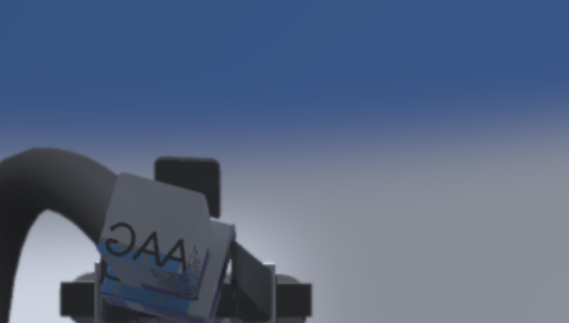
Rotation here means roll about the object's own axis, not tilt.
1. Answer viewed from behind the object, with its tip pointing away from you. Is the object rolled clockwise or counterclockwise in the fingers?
counterclockwise
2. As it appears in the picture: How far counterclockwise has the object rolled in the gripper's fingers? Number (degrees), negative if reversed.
-14.9
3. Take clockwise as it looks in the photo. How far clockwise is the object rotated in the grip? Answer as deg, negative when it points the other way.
14.9
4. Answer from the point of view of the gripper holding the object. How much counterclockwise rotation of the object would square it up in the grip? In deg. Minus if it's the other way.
-14.9
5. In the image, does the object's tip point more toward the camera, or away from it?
toward
